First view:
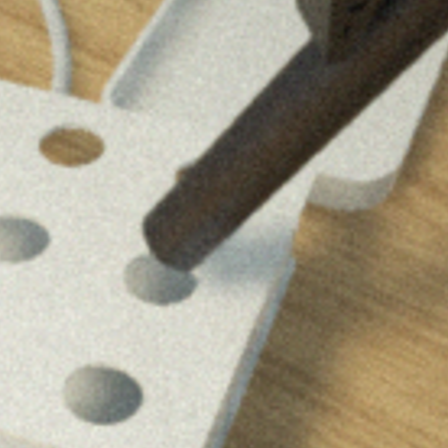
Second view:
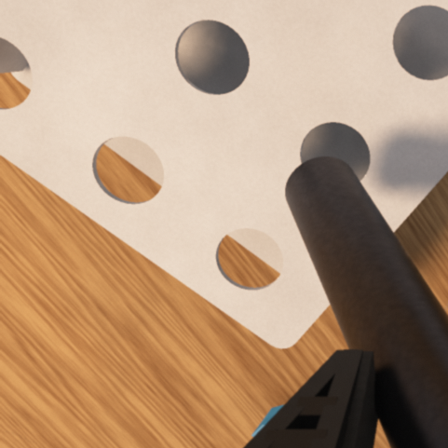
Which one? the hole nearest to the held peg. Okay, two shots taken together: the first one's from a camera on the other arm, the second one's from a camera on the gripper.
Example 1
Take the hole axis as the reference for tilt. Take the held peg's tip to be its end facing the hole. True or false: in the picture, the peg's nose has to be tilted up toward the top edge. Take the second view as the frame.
False

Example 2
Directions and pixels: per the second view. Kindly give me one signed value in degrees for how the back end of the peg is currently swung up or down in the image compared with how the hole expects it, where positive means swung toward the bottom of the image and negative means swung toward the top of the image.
+15°

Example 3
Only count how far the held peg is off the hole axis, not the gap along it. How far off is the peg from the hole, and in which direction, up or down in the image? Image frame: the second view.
3.8 mm down
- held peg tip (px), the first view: (167, 245)
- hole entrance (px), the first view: (160, 277)
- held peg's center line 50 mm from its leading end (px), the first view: (316, 95)
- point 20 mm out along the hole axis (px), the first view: (167, 214)
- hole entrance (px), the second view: (335, 156)
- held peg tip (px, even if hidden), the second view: (319, 184)
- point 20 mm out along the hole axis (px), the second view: (316, 175)
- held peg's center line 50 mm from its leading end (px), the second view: (391, 318)
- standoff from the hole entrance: 14.4 mm
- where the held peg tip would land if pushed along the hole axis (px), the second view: (332, 170)
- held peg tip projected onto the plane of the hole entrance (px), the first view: (163, 289)
